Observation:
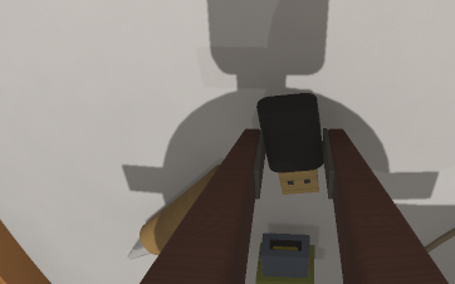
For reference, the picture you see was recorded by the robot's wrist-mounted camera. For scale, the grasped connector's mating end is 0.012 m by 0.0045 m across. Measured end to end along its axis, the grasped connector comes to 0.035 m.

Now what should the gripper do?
Tilt the grasped connector's back end 7° to the right, pivoting on its leading end. Turn it 3° clockwise, as seen from its back end. Move the grasped connector 5 mm to the left. Then guide it straight in.
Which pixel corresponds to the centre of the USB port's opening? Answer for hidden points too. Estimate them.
(285, 245)
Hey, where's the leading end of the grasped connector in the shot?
(300, 188)
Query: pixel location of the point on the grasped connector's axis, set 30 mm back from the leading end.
(289, 117)
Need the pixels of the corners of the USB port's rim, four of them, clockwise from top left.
(269, 239), (302, 240), (301, 251), (268, 249)
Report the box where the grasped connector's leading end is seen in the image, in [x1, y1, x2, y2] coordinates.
[282, 182, 319, 195]
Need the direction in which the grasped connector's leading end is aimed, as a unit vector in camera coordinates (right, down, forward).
[0.12, 0.84, 0.52]
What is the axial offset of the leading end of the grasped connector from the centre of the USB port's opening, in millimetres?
33 mm
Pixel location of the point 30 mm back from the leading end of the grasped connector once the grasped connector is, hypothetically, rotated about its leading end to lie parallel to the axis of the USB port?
(302, 117)
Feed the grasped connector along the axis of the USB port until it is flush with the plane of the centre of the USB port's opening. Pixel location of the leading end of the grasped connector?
(299, 245)
